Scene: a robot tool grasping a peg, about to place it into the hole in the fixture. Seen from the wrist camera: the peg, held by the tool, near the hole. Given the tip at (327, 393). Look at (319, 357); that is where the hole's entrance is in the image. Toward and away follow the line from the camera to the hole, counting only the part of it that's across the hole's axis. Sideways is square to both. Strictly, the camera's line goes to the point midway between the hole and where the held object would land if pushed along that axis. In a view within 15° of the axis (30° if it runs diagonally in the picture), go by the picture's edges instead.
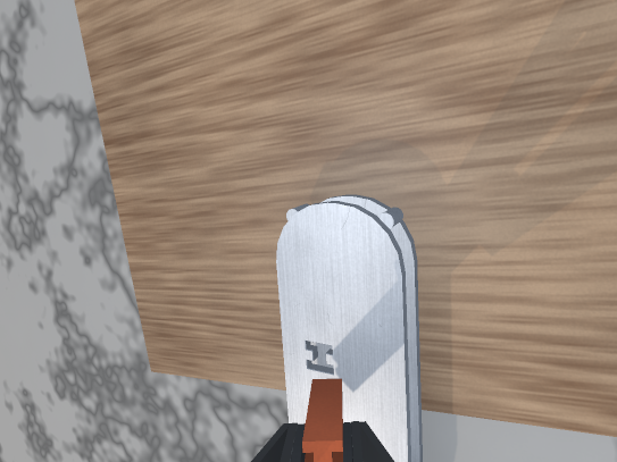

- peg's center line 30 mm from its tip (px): (323, 448)
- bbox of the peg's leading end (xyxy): [312, 378, 342, 409]
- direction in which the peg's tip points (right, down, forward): [-0.01, 0.03, 1.00]
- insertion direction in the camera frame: [0.43, -0.16, 0.89]
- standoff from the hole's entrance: 4.6 mm
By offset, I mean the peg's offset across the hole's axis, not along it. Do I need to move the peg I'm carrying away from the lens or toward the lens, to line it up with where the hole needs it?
I need to move it toward the lens.
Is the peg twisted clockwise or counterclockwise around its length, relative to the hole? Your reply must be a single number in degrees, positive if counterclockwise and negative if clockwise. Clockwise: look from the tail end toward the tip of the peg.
1
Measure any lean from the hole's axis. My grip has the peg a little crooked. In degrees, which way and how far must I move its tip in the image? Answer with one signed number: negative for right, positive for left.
-13°
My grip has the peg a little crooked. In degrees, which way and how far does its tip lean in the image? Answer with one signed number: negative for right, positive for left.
13°
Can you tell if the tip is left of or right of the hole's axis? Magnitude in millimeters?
right, 9.2 mm
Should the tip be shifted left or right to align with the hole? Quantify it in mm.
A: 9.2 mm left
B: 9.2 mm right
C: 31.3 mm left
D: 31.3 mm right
A
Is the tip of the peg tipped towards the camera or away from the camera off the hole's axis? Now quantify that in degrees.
away, 26 deg
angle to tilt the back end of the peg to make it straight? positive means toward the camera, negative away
-26°
